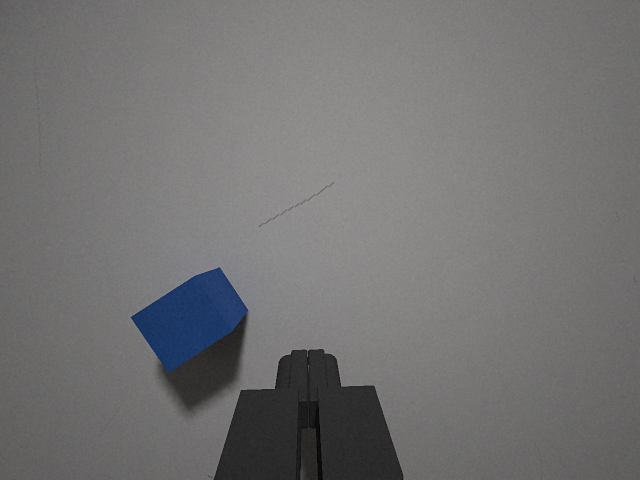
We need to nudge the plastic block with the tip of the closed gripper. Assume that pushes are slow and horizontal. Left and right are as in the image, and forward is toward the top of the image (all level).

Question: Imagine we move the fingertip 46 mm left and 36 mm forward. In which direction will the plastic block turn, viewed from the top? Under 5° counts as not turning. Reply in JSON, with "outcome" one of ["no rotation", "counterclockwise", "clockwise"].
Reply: {"outcome": "counterclockwise"}

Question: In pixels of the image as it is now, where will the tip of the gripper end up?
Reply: [210, 287]

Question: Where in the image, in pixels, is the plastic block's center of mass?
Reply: [197, 313]

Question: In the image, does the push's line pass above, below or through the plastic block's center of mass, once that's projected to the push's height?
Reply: Above it

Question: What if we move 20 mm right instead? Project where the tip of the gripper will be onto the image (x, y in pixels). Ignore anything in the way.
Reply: [349, 360]

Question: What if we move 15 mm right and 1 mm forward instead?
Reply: [339, 358]

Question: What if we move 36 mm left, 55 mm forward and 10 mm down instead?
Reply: [235, 246]
